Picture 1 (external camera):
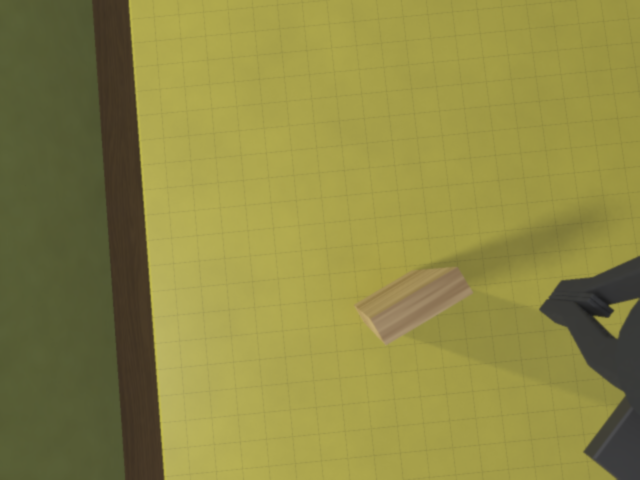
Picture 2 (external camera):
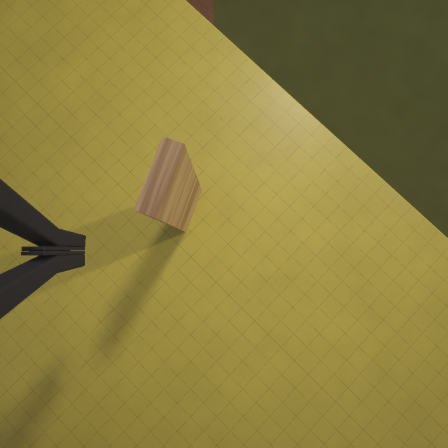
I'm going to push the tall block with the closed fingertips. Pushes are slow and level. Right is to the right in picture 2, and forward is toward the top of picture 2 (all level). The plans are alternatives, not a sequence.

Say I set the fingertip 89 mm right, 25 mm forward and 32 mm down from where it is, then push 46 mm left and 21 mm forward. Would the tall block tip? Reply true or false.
true

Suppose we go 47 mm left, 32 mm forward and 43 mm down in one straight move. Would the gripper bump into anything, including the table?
No
